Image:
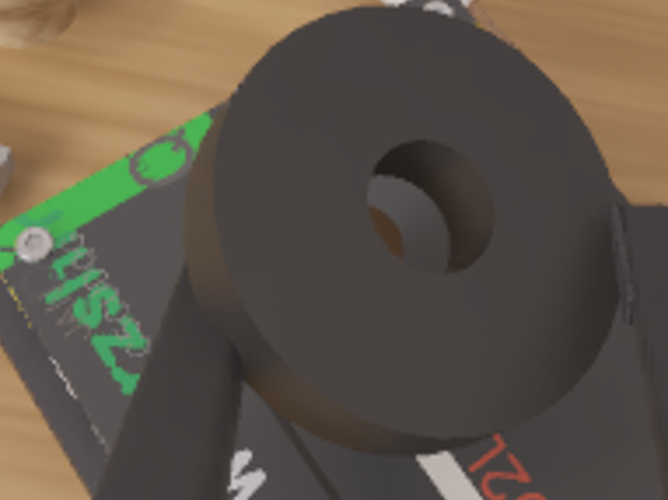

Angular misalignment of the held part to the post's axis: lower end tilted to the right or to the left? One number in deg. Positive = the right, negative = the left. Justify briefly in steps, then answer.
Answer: Lower end at (390, 237)
10 mm back along its center line: (430, 207)
If it were straight, that would be at (400, 200)
The difference has a component of 30.3 px to the right
At about 9.79 px/mm, that's 30.3 / 9.79 = 3.1 mm
Its back end leans asin(3.1 / 10) = 18° that way, so its lower end points to the left
Answer: -18

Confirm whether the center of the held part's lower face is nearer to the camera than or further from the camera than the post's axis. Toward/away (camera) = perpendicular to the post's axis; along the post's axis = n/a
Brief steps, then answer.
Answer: Lower end at (390, 237), post at (357, 246)
Gap along the axis ≈ 7.2 mm
Pushed straight on, it lands at (384, 261)
Its miss has a component of 8.4 px nearer to the camera
Scale that way ≈ 8.28 px/mm
Offset = 8.4 / 8.28 = 1.0 mm
Answer: nearer

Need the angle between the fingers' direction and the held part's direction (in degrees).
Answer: 67

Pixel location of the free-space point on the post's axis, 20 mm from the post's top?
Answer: (372, 172)

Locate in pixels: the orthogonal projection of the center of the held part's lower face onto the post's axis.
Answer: (362, 221)
